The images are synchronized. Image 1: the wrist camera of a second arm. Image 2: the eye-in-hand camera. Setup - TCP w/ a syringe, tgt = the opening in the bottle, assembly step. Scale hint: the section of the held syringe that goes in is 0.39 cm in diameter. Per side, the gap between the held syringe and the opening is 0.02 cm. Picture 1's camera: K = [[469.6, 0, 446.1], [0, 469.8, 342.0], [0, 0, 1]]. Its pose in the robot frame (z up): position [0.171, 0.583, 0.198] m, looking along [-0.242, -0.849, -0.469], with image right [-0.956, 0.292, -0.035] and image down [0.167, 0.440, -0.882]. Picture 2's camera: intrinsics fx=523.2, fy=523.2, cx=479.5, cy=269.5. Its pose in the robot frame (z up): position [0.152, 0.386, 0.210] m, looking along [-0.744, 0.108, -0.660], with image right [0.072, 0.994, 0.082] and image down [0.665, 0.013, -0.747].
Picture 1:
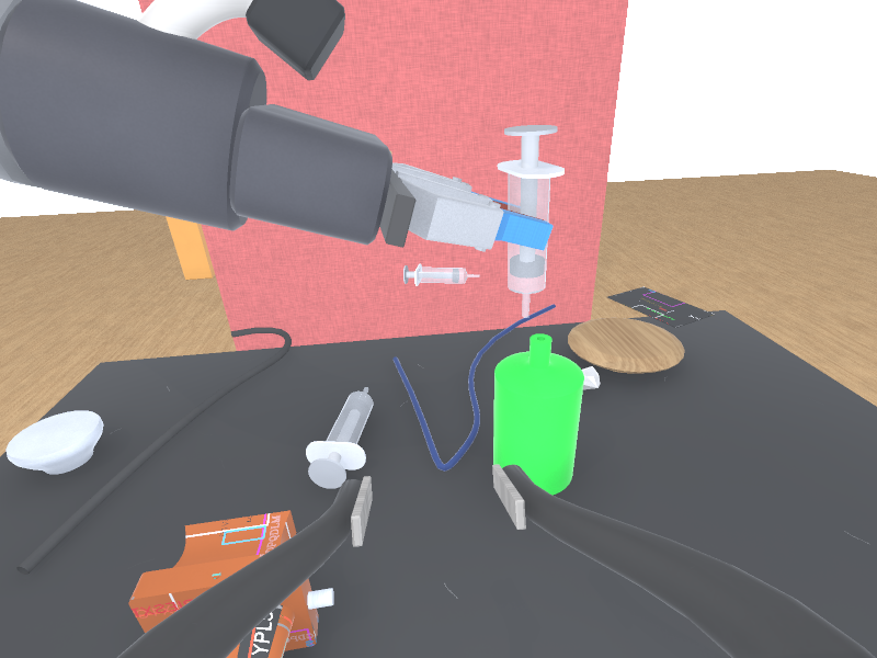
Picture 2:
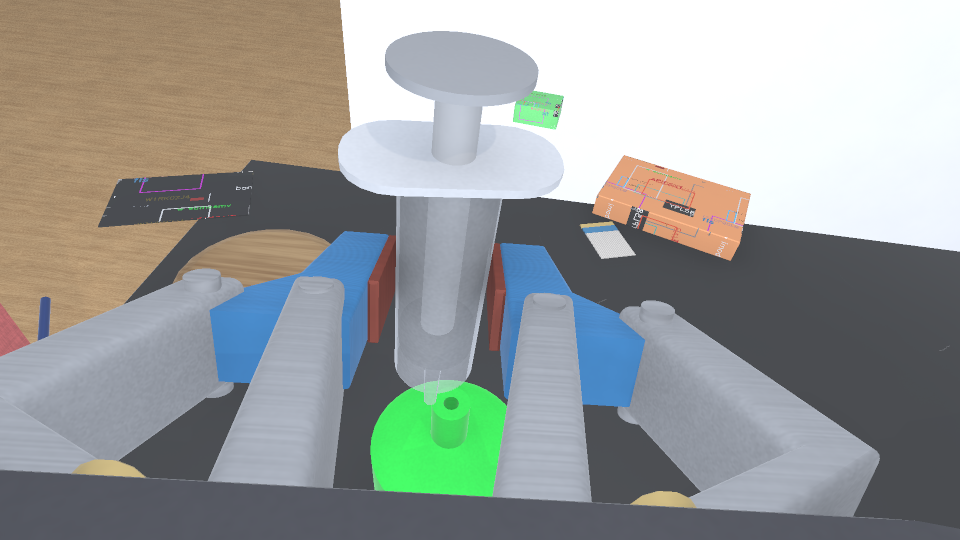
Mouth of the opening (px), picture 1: (541, 338)
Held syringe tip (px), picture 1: (525, 316)
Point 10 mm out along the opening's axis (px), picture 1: (542, 320)
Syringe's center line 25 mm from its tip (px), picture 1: (526, 270)
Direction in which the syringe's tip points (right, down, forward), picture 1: [0.06, 0.86, 0.51]
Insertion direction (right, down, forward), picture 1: [0.04, 0.88, 0.47]
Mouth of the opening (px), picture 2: (451, 403)
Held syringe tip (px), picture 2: (429, 399)
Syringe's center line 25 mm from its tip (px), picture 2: (435, 337)
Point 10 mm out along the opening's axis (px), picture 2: (452, 381)
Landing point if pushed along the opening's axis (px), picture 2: (429, 422)
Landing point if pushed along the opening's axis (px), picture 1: (524, 335)
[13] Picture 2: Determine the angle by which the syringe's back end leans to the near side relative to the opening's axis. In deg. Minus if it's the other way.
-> 2
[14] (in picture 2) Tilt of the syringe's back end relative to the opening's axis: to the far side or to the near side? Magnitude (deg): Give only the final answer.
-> 2° to the near side
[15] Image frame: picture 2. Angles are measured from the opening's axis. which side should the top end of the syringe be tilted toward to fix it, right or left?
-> left
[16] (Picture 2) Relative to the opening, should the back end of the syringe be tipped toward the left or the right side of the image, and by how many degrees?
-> Toward the left side, 2 degrees
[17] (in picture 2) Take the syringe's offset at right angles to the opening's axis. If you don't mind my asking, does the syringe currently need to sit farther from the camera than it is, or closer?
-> farther
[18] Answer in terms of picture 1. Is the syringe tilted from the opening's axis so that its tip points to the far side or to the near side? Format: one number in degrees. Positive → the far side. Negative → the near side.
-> 3
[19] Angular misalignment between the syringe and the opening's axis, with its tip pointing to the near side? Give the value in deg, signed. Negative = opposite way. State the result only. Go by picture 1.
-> -3
